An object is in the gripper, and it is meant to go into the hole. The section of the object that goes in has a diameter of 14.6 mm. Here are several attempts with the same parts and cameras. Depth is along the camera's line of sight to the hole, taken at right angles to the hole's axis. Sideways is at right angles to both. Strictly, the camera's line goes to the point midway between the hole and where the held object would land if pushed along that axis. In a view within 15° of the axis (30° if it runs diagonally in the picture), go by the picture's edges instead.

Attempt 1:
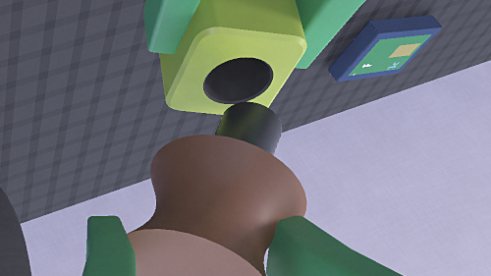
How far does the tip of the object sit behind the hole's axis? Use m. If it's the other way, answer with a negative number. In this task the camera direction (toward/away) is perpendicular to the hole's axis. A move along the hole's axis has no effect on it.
+0.0047

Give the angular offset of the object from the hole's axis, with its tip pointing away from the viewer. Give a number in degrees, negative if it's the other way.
+10

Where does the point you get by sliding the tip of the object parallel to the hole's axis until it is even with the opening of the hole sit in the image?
(246, 92)

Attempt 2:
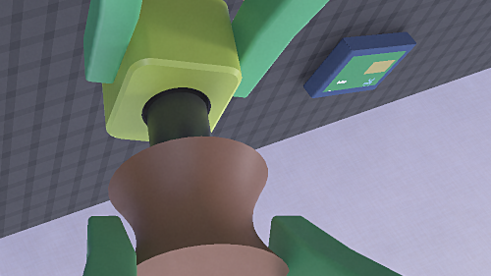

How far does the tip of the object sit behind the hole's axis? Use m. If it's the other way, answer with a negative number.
0.0000

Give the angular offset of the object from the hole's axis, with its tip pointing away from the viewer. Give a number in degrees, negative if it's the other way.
0

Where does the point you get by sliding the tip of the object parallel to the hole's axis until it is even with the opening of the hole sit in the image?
(176, 110)

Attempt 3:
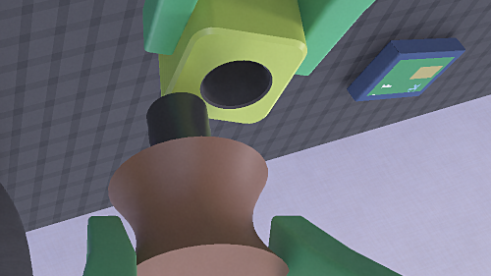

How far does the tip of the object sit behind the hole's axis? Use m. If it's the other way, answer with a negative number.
+0.0033

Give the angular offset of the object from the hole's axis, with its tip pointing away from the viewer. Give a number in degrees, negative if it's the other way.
-1

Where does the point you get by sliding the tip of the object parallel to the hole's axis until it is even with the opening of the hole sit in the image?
(175, 103)

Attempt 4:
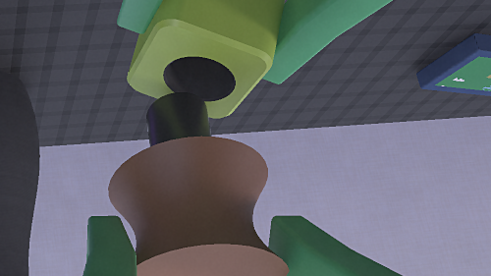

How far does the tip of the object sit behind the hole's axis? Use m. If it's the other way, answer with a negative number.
+0.0101

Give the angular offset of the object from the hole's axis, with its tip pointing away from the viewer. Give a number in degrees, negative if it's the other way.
+7

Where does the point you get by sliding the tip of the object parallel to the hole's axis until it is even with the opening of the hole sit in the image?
(178, 101)

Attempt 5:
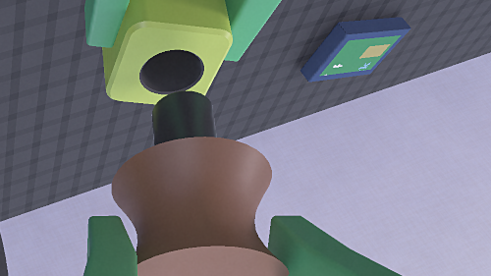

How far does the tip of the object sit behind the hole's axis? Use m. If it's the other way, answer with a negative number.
-0.0054

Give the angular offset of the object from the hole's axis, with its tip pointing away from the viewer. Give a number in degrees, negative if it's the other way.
-1

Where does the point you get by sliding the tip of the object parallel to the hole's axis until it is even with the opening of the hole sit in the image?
(174, 57)
